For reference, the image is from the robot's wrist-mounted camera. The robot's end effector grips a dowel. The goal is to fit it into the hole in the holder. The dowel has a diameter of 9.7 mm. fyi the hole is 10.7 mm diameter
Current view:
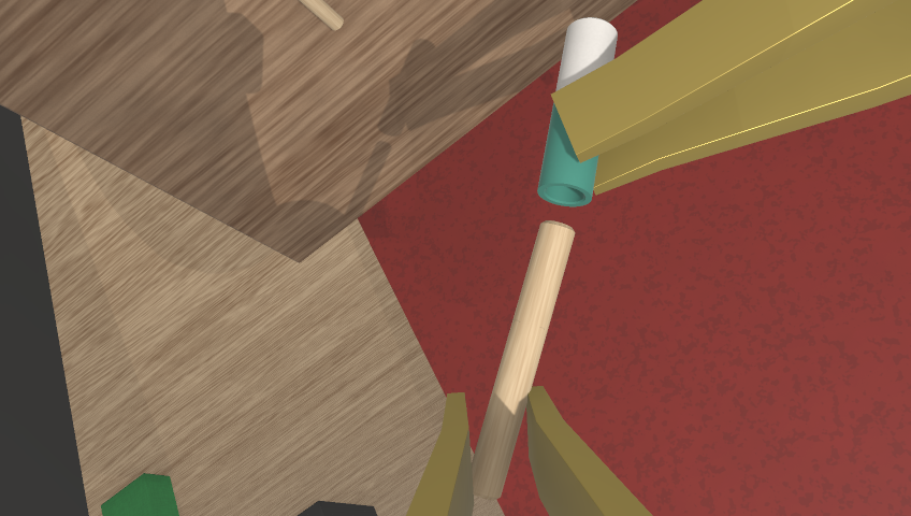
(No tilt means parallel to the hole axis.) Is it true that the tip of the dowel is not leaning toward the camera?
No
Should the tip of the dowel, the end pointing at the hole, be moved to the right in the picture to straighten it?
No
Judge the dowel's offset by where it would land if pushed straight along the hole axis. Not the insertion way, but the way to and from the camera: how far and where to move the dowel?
2.6 mm closer to the camera
